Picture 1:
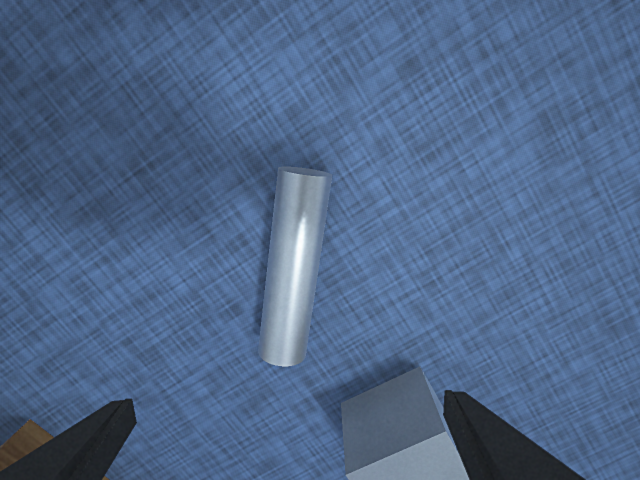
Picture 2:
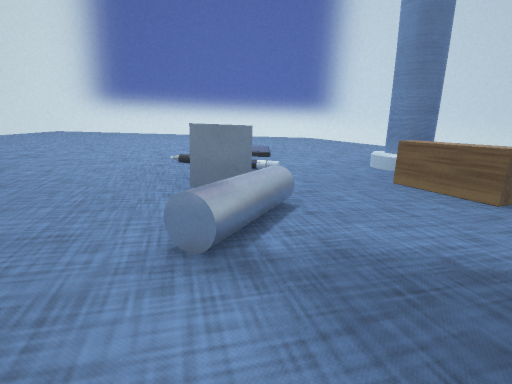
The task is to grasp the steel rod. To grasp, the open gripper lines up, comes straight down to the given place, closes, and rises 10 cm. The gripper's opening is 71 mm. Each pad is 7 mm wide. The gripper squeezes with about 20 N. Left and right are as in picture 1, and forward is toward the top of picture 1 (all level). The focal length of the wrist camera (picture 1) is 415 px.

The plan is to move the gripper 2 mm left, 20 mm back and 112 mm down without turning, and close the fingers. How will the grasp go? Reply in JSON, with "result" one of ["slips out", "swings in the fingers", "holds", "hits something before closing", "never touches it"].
{"result": "holds"}

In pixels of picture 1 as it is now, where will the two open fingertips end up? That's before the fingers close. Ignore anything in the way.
(232, 293) and (373, 289)

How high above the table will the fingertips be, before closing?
6 mm

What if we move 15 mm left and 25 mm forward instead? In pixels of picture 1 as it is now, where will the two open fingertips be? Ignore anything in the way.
(50, 310) and (382, 300)
